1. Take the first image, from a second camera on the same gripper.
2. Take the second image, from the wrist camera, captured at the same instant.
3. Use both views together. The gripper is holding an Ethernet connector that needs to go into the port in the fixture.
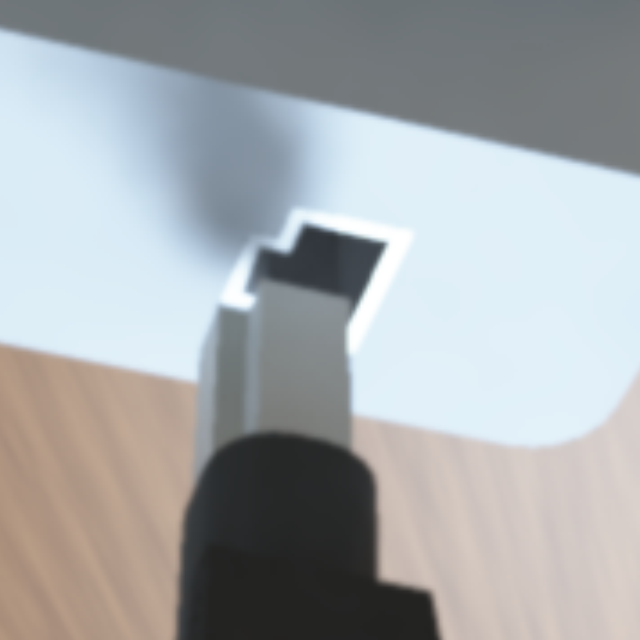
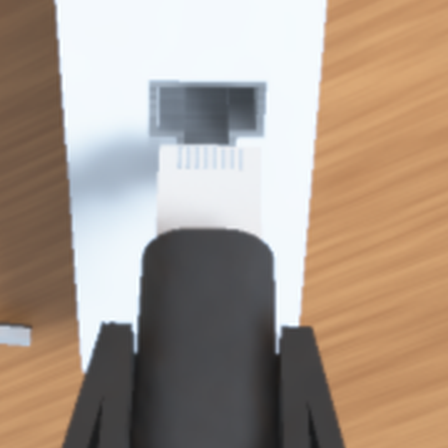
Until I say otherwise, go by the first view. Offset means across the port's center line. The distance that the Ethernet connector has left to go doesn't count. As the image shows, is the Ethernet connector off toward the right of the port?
No

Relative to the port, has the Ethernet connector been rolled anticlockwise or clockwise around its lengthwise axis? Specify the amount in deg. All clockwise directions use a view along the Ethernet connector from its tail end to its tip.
0 degrees

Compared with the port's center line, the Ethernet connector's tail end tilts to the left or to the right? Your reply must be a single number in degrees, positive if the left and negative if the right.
1

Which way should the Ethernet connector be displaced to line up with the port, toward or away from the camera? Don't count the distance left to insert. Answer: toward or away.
away

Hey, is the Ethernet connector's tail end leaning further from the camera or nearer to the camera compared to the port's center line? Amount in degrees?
Nearer, 2 degrees
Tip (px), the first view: [281, 341]
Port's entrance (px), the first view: [322, 285]
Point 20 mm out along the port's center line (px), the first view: [329, 496]
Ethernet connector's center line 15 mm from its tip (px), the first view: [278, 500]
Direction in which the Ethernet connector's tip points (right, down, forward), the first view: [0.02, -0.69, 0.72]
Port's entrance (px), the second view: [207, 109]
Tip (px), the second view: [210, 164]
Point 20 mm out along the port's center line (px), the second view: [208, 231]
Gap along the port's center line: 6.2 mm
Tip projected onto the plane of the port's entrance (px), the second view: [209, 128]
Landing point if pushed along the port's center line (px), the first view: [280, 279]

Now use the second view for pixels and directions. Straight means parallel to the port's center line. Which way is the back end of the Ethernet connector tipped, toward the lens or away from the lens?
Away from the lens

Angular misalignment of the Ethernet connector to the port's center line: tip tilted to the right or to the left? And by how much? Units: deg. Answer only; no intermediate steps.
Right, 2 degrees

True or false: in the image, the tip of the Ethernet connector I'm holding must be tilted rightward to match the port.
False
